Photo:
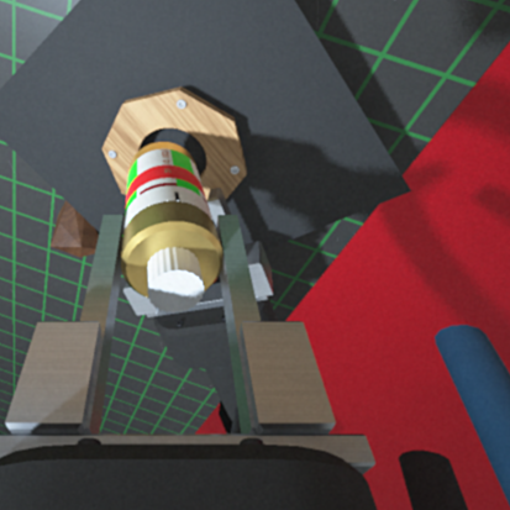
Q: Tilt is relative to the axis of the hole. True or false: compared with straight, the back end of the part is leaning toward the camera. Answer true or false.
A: true
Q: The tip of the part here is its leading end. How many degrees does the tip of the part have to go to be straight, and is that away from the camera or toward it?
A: 11°, toward the camera
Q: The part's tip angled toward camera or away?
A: away
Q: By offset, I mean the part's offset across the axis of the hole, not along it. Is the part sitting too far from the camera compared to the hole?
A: No
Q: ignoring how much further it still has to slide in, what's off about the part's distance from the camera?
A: it's too close
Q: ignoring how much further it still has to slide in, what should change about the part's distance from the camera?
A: make it farther
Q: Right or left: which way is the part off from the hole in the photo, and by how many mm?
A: Left, 2.6 mm
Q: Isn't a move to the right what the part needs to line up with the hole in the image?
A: Yes
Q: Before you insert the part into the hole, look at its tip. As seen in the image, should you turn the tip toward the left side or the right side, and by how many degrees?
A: The right side, 13 degrees
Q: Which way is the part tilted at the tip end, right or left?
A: Left
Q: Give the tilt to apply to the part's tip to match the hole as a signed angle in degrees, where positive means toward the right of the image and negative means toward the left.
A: +13°
